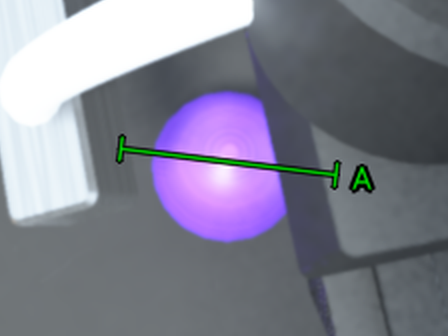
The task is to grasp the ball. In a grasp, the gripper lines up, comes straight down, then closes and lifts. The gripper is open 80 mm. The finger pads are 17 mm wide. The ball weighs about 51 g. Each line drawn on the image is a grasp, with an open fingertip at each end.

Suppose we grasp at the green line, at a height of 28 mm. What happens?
It's held firmly, and lifts cleanly.
